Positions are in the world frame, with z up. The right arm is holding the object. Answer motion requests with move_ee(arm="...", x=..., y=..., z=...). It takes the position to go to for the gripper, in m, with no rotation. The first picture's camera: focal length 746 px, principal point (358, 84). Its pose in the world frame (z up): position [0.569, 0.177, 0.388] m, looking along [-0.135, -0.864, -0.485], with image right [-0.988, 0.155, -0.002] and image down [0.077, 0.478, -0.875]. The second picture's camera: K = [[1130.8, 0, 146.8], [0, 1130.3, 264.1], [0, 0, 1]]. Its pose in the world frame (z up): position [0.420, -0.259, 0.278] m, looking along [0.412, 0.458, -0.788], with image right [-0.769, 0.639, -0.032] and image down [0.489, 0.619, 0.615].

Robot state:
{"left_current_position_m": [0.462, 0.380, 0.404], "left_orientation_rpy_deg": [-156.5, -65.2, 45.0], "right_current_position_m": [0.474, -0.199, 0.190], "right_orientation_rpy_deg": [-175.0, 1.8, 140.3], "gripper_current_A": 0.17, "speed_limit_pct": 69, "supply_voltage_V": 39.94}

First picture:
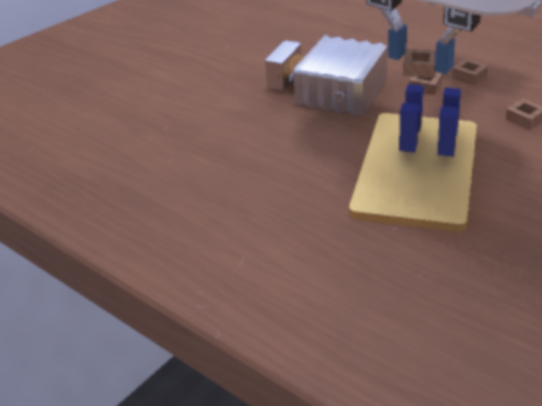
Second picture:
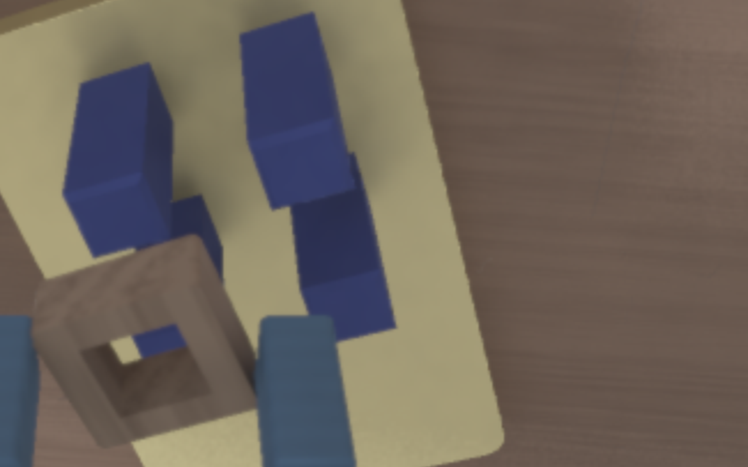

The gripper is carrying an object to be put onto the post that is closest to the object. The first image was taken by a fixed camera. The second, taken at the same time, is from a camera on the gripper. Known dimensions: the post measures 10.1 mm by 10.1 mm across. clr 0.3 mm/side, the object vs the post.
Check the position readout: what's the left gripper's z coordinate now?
0.404 m
